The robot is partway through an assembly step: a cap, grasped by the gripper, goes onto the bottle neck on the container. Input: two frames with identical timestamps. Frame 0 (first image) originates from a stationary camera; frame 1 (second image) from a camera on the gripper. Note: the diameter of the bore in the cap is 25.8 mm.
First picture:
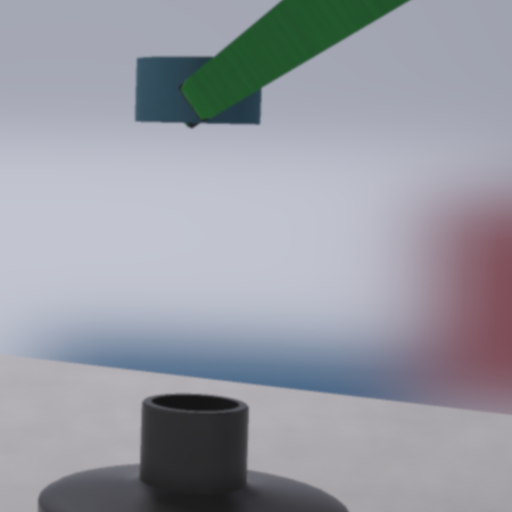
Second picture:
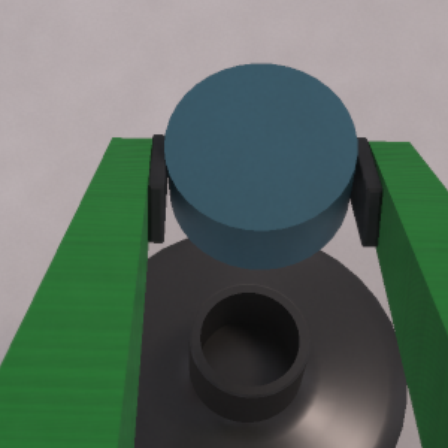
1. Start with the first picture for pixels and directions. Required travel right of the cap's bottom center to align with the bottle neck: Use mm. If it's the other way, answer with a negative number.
1.6
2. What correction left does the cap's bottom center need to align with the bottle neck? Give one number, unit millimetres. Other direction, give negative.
-1.6
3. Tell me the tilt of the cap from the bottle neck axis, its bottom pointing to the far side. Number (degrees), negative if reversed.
3
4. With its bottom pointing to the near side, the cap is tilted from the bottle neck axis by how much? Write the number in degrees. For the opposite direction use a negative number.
-3
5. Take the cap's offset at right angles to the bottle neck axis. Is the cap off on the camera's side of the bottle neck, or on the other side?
the camera's side
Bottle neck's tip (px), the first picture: (195, 402)
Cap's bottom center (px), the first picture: (197, 123)
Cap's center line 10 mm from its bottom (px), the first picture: (198, 78)
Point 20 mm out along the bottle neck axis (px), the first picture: (197, 316)
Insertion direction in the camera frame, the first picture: [-0.03, 1.00, 0.05]
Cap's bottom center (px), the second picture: (259, 188)
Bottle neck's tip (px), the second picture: (249, 338)
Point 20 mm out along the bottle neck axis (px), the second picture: (255, 302)
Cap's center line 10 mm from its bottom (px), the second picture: (259, 157)
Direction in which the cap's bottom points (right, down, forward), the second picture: [0.10, 0.48, 0.87]
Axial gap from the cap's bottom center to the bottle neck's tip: 64.0 mm
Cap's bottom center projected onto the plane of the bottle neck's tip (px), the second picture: (241, 330)
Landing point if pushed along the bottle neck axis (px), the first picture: (188, 403)
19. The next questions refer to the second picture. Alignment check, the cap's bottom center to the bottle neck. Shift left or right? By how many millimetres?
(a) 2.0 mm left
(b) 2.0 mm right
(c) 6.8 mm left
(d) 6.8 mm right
b
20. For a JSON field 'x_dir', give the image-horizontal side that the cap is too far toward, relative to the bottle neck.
left
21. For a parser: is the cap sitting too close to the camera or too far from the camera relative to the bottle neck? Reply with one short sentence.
It is too far from the camera.
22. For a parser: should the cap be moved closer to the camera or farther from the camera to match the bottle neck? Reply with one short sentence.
It should be moved closer to the camera.
